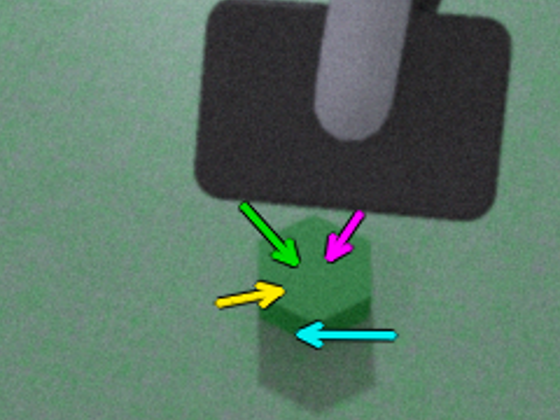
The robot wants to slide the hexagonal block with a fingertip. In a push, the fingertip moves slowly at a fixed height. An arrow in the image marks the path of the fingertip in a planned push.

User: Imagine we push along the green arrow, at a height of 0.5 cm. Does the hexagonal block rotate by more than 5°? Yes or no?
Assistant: No
